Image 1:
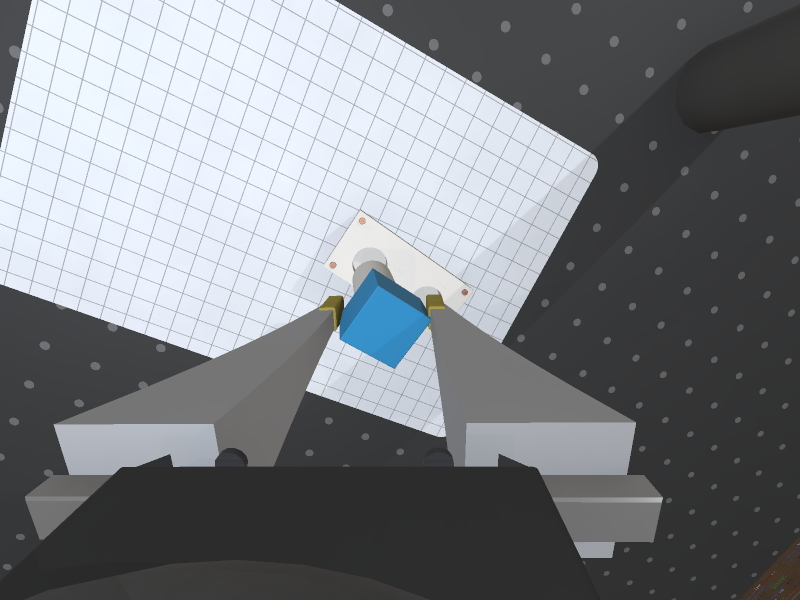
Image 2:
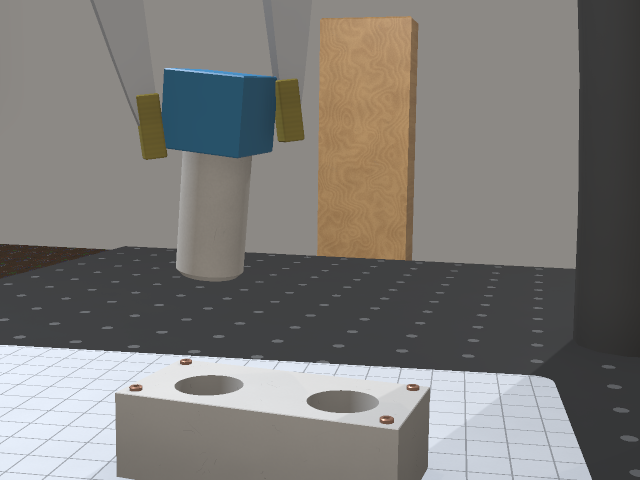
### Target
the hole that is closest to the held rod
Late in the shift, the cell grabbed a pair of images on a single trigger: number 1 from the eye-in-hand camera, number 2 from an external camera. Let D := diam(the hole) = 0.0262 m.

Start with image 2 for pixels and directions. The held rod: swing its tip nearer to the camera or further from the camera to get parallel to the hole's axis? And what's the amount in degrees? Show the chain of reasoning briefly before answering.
If it were straight, the held rod would be seen about 80° from end-on
It's seen about 75° from end-on
Its back end leans 80 - 75 = 5° nearer to the camera, so its tip points further from the camera
Answer: Nearer, 5 degrees
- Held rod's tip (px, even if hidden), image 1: (372, 278)
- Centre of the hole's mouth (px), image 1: (370, 264)
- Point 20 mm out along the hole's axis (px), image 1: (370, 269)
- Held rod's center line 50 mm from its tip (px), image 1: (380, 309)
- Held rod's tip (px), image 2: (209, 273)
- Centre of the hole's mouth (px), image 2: (209, 384)
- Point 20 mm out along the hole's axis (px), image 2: (208, 333)
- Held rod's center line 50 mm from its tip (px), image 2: (218, 140)
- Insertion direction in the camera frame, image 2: [-0.01, 0.99, 0.13]
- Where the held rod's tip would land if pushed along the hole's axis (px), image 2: (209, 386)
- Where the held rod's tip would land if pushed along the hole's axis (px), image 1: (370, 266)
